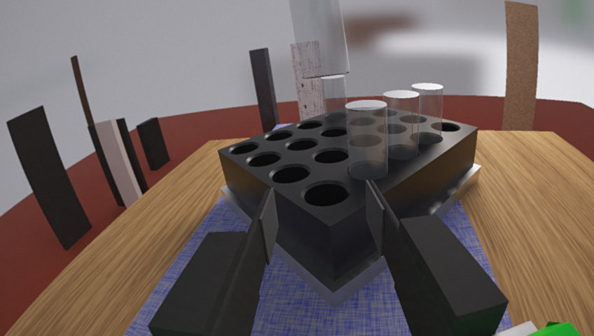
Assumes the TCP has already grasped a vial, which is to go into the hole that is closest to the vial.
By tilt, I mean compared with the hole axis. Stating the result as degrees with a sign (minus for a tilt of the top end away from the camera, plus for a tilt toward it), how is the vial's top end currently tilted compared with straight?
-6°
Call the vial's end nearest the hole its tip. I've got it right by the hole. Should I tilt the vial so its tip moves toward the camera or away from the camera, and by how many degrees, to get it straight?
Tip away from the camera, 6°
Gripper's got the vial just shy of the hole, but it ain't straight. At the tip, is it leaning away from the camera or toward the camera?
Toward
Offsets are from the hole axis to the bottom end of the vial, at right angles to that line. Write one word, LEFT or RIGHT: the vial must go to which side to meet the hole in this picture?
LEFT
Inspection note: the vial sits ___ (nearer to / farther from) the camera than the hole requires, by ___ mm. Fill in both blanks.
Farther from, 4 mm
